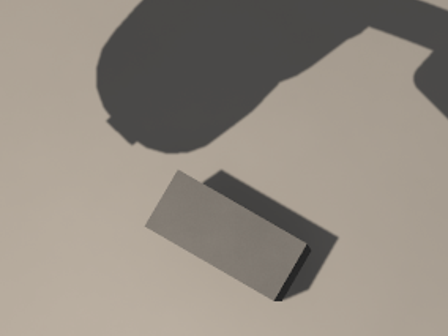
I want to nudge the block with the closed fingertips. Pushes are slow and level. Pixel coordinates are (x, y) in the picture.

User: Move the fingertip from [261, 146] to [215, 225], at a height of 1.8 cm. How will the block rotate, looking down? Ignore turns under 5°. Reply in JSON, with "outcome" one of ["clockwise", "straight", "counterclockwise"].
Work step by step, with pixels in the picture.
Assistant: In the picture, it goes mostly down.
The center of mass is at [233, 239].
The push's line passes left of the center of mass.
Pushing down, left of the center of mass, turns it counterclockwise.
Answer: {"outcome": "counterclockwise"}
